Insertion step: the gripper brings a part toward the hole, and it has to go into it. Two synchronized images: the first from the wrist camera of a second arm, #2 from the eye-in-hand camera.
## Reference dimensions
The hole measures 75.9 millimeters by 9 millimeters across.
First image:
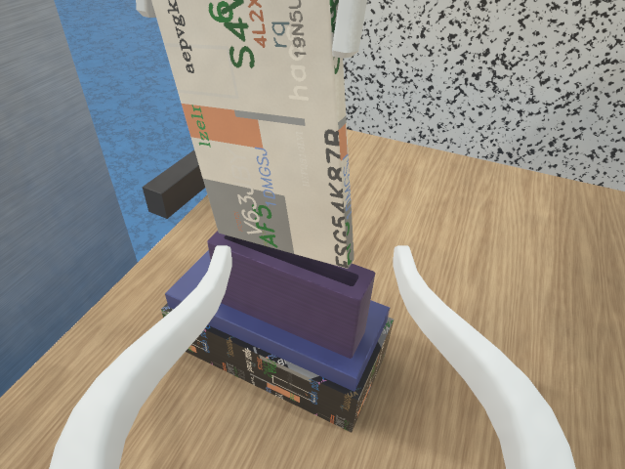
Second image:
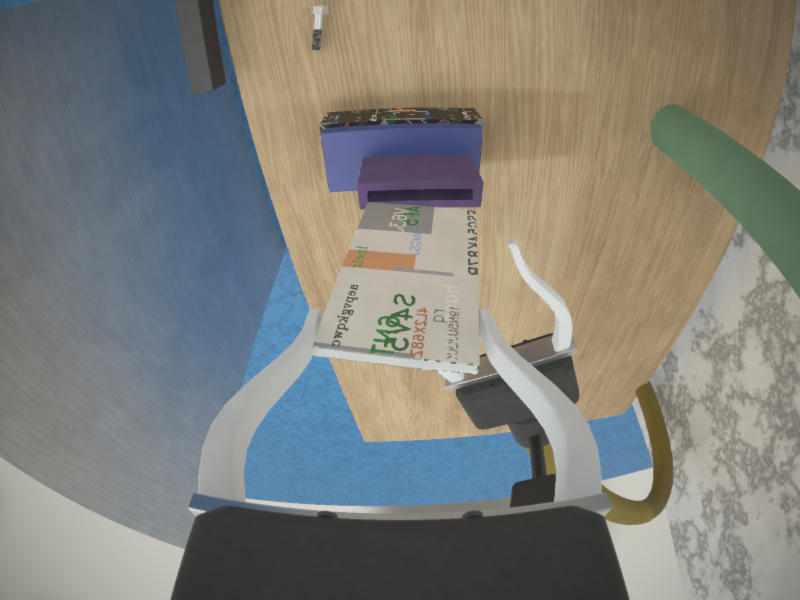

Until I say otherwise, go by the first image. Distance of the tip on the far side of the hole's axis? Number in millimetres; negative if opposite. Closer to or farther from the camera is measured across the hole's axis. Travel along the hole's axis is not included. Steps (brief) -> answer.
The first image: tip at (282, 245), hole at (288, 256)
The second image: tip at (421, 210), hole at (420, 194)
Let g be the gap along the axis, d the offset away from the first image's camera, and s the offset to the right in the first image
s ≈ -3.2 mm
In the first image it looks 5.4 mm out along the axis: 0.72 g + 0.7 d + 0.01 s = 5.4
In the second image it looks 10.8 mm out along the axis: 0.48 g - 0.8 d - 0.35 s = 10.8
Solving: g = 12.2 mm, d = -4.8 mm
=> -4.8
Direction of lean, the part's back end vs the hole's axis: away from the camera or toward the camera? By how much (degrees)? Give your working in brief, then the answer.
If it were straight, the part would be seen about 47° from end-on
It's seen about 52° from end-on
Its back end leans 52 - 47 = 5° away from the camera, so its tip points toward the camera
=> Away, 5°
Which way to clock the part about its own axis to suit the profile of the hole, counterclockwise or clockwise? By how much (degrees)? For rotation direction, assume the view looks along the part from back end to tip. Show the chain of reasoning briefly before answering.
Across its tip, its midline runs from (222, 228) to (351, 263)
Matched to the hole, that would run from (220, 230) to (352, 262)
So it's rolled about 2° clockwise
=> Counterclockwise, 2°
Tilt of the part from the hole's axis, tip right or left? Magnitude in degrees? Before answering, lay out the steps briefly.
Tip at (282, 245)
50 mm back along its center line: (265, 154)
If it were straight, that would be at (280, 157)
The difference has a component of 15.1 px left
At about 2.38 px/mm, that's 15.1 / 2.38 = 6.3 mm
Its back end leans asin(6.3 / 50) = 7° that way, so its tip points right
=> Right, 7°
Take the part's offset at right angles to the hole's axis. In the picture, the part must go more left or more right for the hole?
More right
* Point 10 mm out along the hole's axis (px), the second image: (421, 201)
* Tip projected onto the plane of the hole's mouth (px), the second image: (420, 201)
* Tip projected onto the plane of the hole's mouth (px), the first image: (282, 262)
